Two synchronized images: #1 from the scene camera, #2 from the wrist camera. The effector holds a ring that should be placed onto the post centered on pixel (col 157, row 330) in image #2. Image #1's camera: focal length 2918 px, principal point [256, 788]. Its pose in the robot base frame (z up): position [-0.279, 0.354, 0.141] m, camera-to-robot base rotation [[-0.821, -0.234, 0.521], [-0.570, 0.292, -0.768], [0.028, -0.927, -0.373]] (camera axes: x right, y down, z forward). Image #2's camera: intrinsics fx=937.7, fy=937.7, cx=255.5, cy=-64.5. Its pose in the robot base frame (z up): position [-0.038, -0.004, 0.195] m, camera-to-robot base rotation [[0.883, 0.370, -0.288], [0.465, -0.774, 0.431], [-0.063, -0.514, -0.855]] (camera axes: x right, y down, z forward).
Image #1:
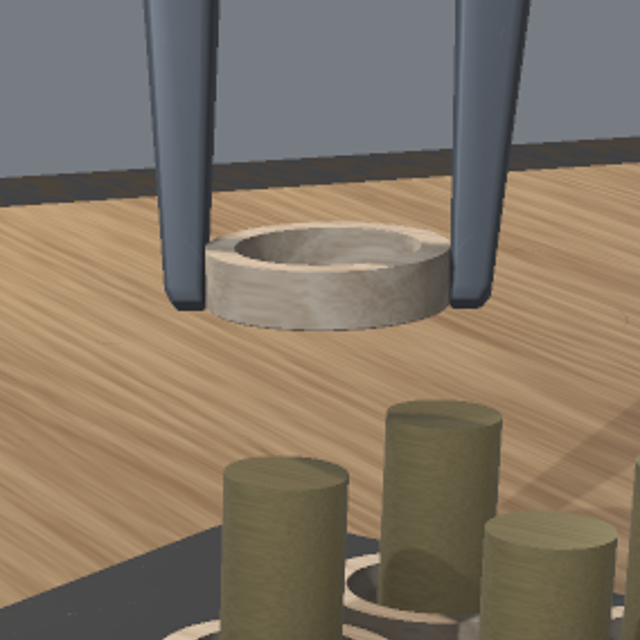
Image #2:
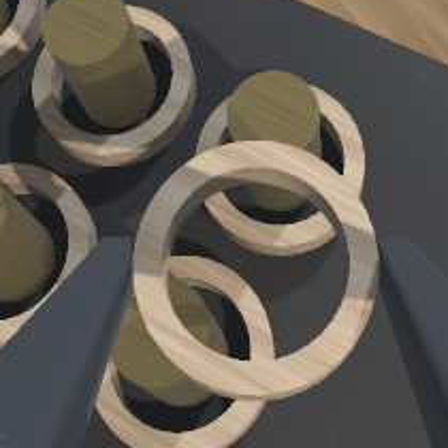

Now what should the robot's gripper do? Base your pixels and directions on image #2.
Swing the ring's tail end 3° to the left, pivoting on its leading end. Shift the ring 16.6 mm to the left and 5.5 mm toward the bottom of the picture. Then push it straight on.

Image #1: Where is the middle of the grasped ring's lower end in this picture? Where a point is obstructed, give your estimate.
[328, 303]

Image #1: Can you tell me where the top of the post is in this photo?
[444, 414]

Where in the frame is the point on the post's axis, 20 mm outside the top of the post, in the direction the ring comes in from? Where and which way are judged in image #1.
[451, 274]

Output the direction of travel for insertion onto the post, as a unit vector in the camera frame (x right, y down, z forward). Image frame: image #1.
[-0.03, 0.93, 0.37]

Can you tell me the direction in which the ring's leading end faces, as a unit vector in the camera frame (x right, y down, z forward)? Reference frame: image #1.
[0.02, 0.93, 0.37]

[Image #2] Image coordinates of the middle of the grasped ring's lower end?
[256, 271]

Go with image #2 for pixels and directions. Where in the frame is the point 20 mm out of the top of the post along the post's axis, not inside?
[136, 308]

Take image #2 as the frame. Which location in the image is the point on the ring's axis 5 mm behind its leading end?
[255, 264]

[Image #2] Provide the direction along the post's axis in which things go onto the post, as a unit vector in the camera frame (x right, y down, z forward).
[0.06, 0.51, 0.86]

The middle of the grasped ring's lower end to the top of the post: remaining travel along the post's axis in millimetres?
16.1 mm

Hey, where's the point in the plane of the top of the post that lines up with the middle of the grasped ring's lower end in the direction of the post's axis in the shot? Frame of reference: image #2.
[262, 292]

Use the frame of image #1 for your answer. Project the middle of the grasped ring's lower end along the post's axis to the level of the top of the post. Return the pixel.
[324, 416]

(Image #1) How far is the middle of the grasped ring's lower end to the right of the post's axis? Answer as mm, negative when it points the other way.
-17.0

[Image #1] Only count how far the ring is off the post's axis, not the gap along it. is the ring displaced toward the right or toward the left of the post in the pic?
toward the left
